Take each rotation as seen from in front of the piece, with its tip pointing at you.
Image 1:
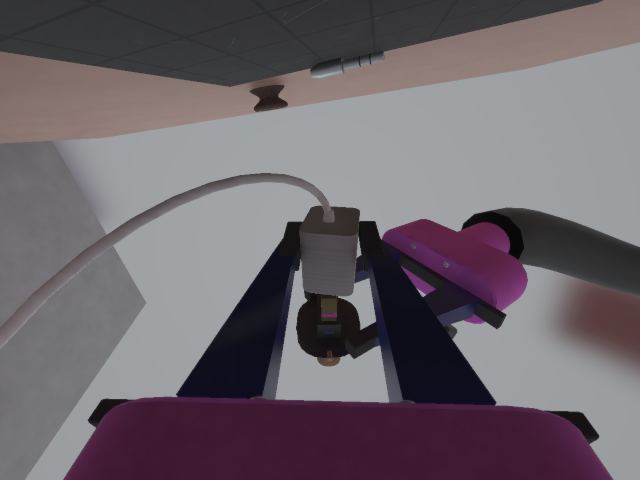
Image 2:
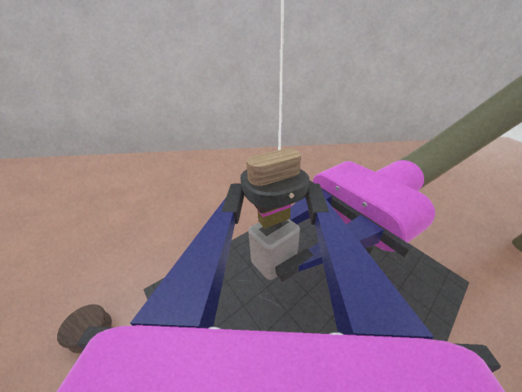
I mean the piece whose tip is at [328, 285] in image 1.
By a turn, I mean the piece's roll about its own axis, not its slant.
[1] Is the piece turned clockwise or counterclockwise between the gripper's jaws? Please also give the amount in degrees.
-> clockwise, 30°
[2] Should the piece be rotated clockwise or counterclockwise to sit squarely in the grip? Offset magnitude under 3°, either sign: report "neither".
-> counterclockwise
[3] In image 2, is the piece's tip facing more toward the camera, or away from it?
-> away
